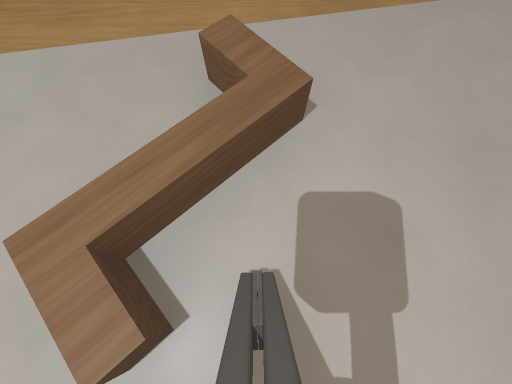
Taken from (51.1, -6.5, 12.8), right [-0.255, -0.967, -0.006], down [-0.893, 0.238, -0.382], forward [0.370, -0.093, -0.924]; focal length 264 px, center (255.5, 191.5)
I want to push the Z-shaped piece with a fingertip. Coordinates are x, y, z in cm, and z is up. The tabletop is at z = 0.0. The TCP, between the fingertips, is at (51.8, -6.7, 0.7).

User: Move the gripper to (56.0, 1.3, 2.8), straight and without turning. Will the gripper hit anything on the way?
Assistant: Yes.
